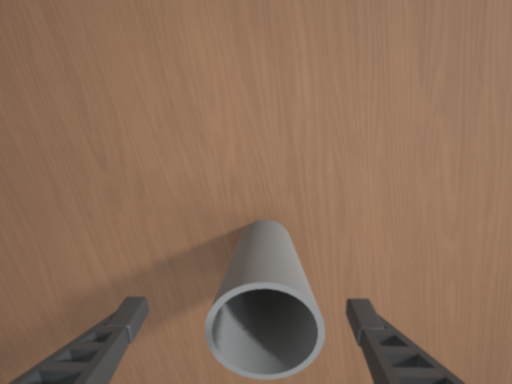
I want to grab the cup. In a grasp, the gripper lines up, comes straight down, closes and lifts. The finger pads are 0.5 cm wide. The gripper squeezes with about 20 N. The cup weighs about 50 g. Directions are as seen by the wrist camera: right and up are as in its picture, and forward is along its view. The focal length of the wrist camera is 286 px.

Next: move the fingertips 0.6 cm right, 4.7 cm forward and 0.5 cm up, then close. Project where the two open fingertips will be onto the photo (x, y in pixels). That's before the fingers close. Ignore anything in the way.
(190, 262) and (330, 262)

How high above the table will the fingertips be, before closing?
7.0 cm

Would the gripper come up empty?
Yes
